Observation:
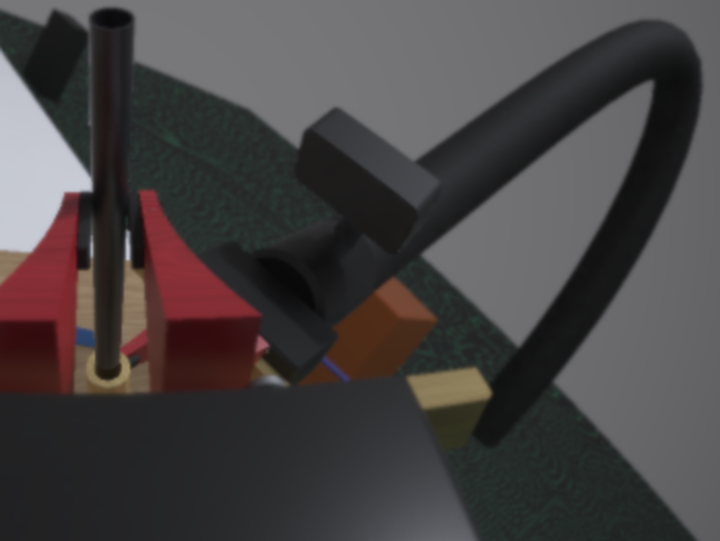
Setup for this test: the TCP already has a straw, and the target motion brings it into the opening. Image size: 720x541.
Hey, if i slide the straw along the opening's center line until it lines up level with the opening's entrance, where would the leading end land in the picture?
(107, 373)
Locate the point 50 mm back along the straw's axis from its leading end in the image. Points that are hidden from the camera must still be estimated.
(109, 247)
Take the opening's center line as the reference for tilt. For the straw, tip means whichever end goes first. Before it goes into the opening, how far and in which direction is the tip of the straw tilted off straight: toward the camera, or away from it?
3.3° toward the camera
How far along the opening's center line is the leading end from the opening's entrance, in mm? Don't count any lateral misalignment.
10.7 mm
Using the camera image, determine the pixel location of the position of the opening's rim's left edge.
(93, 367)
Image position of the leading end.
(107, 358)
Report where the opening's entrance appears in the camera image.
(107, 367)
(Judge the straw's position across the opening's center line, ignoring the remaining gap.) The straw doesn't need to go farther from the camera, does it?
Yes, it does.
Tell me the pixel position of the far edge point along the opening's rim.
(107, 354)
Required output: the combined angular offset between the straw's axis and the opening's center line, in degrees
3.5°
